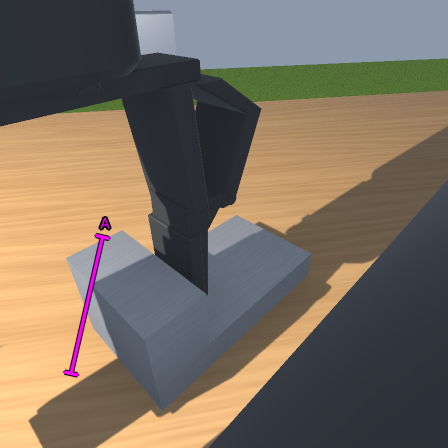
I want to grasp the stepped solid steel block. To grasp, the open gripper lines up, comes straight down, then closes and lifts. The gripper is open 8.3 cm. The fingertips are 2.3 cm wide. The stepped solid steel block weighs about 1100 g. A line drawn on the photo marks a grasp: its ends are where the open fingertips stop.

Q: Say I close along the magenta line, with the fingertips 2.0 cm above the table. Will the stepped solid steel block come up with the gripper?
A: No
